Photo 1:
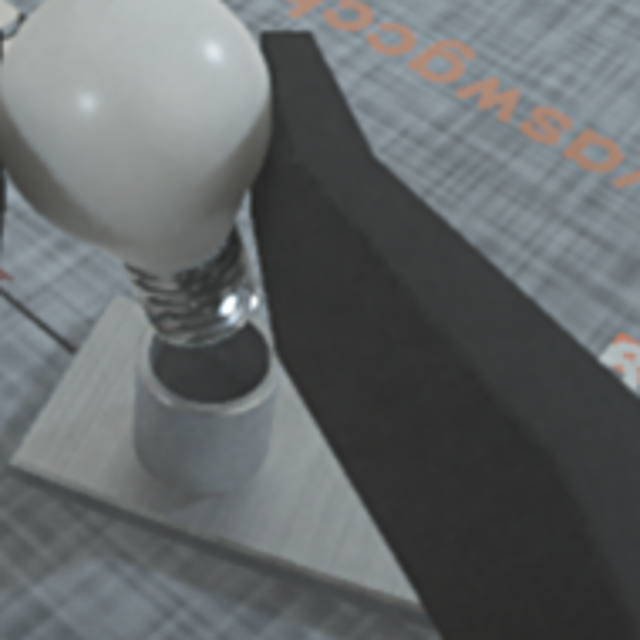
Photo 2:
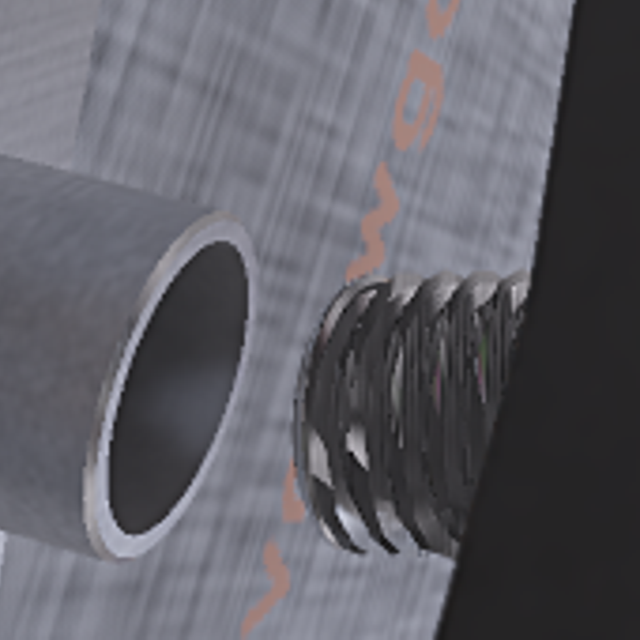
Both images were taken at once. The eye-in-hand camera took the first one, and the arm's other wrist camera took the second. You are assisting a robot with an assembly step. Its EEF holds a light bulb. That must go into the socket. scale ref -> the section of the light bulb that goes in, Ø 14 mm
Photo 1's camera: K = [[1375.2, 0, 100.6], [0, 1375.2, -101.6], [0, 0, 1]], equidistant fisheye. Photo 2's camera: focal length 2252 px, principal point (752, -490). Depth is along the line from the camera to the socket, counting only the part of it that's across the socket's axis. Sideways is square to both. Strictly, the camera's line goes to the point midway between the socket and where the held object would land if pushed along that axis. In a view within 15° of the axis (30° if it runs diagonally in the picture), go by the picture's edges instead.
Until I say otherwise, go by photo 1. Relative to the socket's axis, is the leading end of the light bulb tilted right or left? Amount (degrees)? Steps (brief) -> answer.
Leading end at (201, 303)
30 mm back along its center line: (135, 119)
If it were straight, that would be at (218, 114)
The difference has a component of 83.1 px left
At about 9.74 px/mm, that's 83.1 / 9.74 = 8.5 mm
Its tail end leans asin(8.5 / 30) = 16° that way, so its leading end points right
=> 16° right
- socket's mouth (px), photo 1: (210, 355)
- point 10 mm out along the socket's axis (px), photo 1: (215, 303)
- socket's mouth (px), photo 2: (181, 385)
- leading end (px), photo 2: (355, 410)
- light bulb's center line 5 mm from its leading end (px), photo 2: (441, 412)
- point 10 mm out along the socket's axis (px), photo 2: (353, 432)
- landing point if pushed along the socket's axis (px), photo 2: (179, 362)
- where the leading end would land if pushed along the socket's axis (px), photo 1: (196, 355)
